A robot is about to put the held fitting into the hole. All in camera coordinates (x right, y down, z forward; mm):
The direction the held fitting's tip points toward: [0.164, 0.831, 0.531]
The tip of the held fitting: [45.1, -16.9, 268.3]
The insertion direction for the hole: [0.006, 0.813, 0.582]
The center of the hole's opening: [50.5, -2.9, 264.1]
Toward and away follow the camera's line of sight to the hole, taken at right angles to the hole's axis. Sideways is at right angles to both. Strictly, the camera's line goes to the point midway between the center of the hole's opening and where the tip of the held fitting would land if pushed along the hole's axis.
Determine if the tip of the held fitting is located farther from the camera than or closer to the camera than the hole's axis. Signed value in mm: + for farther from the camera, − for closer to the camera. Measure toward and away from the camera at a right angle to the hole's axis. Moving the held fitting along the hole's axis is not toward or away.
10.2

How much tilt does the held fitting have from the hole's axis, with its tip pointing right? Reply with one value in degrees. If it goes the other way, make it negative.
10

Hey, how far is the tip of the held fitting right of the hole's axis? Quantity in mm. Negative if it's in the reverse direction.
-7.7

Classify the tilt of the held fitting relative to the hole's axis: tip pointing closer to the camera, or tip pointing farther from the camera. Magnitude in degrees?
Closer, 1°
